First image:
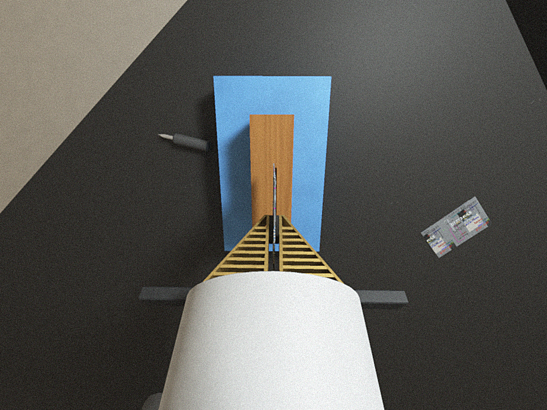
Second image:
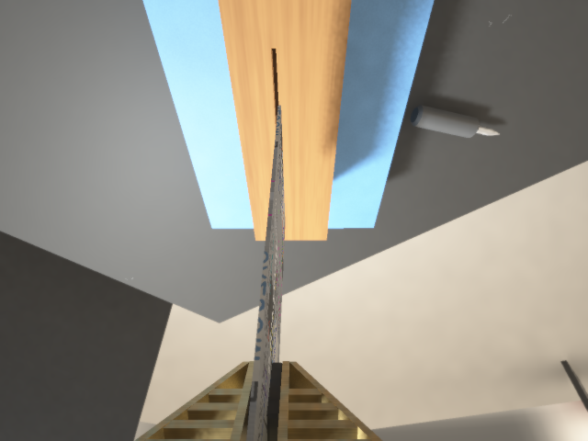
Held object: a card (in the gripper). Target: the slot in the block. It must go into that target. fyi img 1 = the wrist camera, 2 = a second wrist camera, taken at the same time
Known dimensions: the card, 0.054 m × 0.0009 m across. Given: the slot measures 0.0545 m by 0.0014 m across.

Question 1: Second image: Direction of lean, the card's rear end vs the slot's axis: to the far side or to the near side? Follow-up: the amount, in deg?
Far side, 1°
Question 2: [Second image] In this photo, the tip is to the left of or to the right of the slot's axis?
Right
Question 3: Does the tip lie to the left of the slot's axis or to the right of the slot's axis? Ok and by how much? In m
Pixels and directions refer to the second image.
Right, 0.003 m
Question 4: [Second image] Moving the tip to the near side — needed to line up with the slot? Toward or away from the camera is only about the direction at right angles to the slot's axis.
Yes
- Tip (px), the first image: (273, 194)
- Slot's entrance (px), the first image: (275, 195)
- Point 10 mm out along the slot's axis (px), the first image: (275, 197)
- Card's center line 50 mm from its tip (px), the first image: (273, 211)
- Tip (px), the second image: (282, 174)
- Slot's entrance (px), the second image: (277, 121)
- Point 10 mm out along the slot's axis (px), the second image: (276, 135)
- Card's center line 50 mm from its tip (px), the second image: (274, 298)
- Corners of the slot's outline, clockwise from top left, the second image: (272, 51), (276, 51), (282, 173), (279, 173)
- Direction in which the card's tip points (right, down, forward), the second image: [0.01, -0.74, 0.67]
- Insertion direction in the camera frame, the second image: [0.01, -0.74, 0.67]
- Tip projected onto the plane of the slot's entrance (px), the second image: (284, 137)
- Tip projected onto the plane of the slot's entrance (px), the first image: (273, 188)
